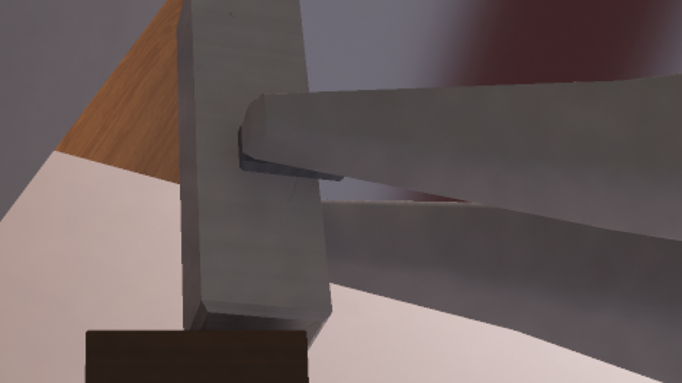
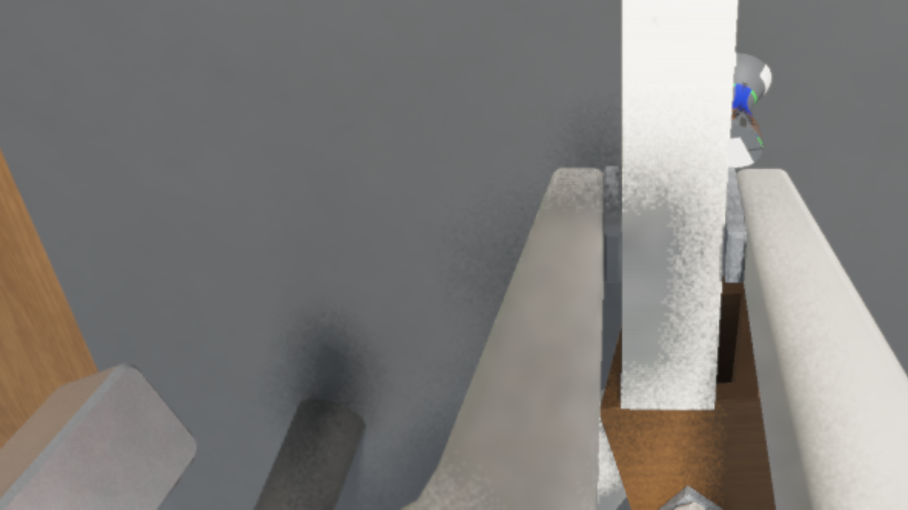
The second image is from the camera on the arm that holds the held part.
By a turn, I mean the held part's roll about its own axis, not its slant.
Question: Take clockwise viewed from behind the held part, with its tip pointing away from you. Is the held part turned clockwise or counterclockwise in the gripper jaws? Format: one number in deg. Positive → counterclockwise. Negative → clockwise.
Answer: 0
